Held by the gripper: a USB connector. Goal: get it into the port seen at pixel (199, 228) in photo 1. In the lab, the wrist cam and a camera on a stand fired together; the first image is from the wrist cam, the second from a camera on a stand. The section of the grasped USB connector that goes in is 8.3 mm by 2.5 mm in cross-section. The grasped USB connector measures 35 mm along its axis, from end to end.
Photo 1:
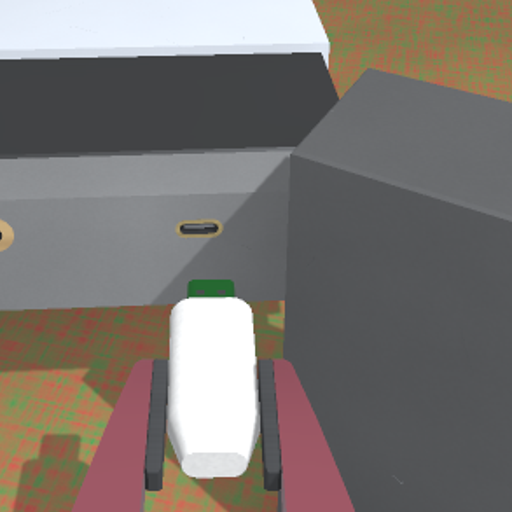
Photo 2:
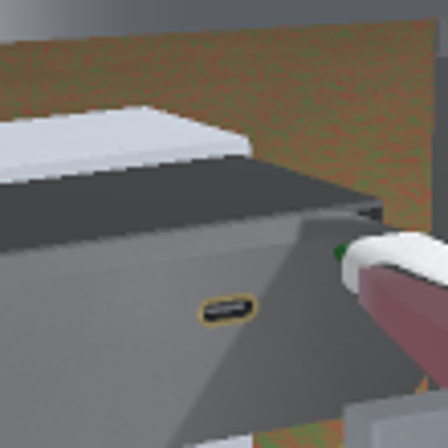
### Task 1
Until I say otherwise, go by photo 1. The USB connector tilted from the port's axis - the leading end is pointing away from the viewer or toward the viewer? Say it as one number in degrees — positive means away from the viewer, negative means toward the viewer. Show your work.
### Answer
If it were straight, the USB connector would be seen about 41° from end-on
It's seen about 42° from end-on
Its back end leans 42 - 41 = 1° away from the viewer, so its leading end points toward the viewer
Answer: -1
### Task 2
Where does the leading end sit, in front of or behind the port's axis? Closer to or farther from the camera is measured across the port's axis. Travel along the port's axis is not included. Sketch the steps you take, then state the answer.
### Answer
Photo 1: leading end at (210, 284), port at (199, 228)
Photo 2: leading end at (359, 249), port at (228, 310)
Let g be the gap along the axis, d the offset away from photo 1's camera, and s the offset to the right in photo 1
s ≈ 1.7 mm
In photo 1 it looks 9.5 mm out along the axis: 0.61 g + 0.79 d - 0.01 s = 9.5
In photo 2 it looks -14.9 mm across the axis (down is positive): 0.85 d - 0.53 s = -14.9
Solving: g = 36.9 mm, d = -16.5 mm
Answer: in front
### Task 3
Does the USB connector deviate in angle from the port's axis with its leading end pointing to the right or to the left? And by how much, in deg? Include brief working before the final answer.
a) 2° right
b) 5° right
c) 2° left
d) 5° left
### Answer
Leading end at (210, 284)
30 mm back along its center line: (213, 433)
If it were straight, that would be at (221, 428)
The difference has a component of 7.5 px to the left
At about 6.95 px/mm, that's 7.5 / 6.95 = 1.1 mm
Its back end leans asin(1.1 / 30) = 2° that way, so its leading end points to the right
Answer: a
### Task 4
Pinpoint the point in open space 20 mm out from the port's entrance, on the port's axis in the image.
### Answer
(202, 291)
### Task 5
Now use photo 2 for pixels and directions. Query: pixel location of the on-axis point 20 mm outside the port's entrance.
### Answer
(291, 339)
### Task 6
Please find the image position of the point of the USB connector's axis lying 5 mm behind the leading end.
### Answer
(377, 258)
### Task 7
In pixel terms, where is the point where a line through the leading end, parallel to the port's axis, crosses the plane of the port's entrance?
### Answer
(231, 202)
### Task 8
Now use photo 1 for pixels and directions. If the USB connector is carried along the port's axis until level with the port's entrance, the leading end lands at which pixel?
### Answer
(202, 165)
